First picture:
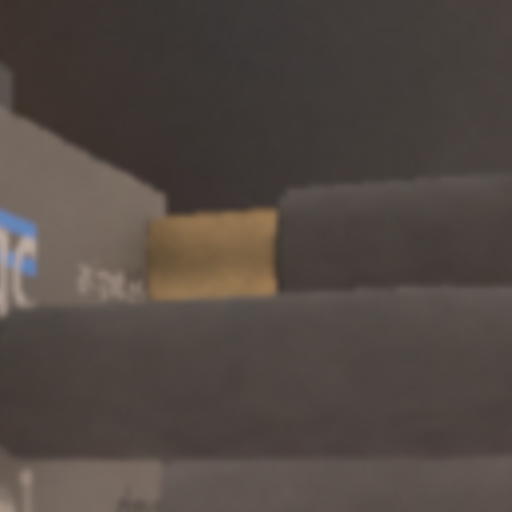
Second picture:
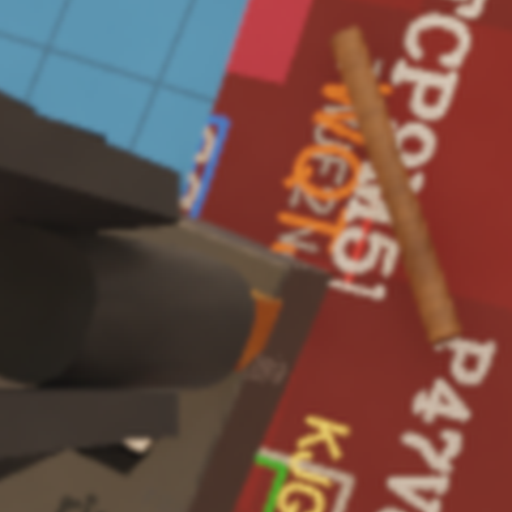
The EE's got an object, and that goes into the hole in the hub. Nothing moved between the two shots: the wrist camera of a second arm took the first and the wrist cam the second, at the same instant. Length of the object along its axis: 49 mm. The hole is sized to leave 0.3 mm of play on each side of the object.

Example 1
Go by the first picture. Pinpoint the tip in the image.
[159, 265]
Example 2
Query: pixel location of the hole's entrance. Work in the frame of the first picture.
[128, 406]
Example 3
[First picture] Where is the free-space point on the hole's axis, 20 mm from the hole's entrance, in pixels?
[358, 403]
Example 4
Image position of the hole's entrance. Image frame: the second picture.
[115, 427]
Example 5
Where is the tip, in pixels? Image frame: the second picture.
[229, 323]
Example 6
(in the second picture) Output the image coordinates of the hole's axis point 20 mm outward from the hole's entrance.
[33, 431]
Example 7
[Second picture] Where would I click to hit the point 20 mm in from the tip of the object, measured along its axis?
[157, 316]
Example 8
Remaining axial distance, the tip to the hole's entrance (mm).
0 mm
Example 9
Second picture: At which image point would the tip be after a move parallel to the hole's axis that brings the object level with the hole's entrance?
[230, 323]
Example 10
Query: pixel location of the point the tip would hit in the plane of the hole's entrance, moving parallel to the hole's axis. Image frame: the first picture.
[155, 265]
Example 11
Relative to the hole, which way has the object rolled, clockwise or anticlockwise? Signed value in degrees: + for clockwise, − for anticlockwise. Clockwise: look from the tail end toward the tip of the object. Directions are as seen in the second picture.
0
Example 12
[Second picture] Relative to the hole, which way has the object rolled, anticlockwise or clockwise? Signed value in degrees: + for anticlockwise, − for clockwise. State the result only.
0
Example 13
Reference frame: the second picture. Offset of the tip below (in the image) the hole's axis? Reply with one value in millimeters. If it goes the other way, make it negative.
-10
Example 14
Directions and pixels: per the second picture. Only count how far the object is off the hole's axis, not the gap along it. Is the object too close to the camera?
Yes.
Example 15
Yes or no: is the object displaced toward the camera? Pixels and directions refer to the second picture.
Yes
